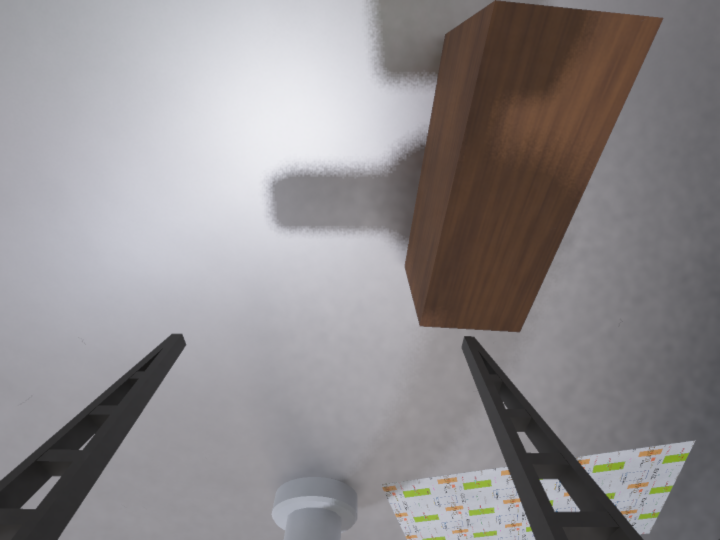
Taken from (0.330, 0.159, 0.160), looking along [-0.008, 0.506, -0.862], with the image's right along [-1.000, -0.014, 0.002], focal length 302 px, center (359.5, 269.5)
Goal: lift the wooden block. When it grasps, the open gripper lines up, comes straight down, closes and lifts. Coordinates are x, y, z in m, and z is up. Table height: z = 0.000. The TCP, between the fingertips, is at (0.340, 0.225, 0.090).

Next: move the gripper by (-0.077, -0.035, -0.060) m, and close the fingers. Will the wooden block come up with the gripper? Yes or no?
Yes
